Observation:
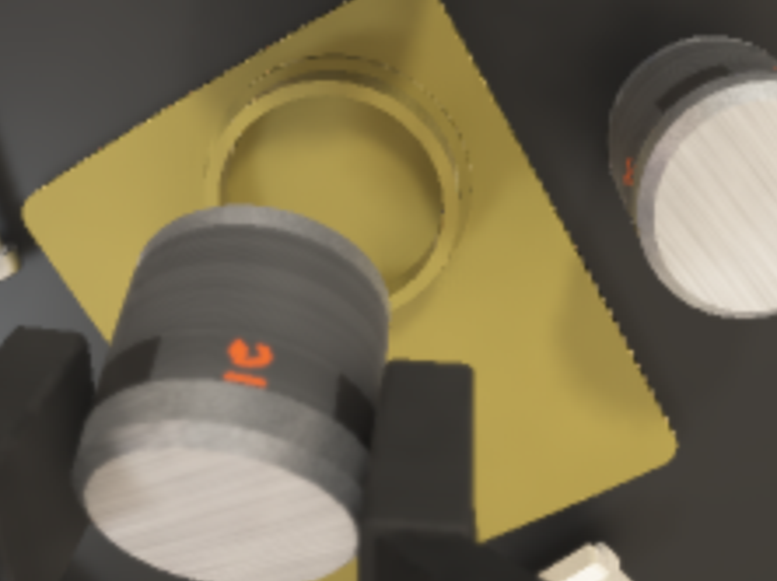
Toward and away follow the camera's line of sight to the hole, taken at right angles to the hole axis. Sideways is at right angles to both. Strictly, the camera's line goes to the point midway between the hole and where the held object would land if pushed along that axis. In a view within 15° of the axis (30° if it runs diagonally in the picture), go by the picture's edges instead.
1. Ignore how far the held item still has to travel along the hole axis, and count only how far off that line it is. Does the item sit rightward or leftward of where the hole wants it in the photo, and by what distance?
Leftward, 4.0 mm

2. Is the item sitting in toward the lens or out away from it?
out

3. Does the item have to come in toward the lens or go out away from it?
in

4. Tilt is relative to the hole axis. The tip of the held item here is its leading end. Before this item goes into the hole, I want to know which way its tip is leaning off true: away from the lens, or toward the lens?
Toward the lens

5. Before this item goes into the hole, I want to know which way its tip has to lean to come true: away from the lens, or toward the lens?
Away from the lens

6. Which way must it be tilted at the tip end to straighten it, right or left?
right

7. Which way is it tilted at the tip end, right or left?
left

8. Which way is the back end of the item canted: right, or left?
It's canted right.
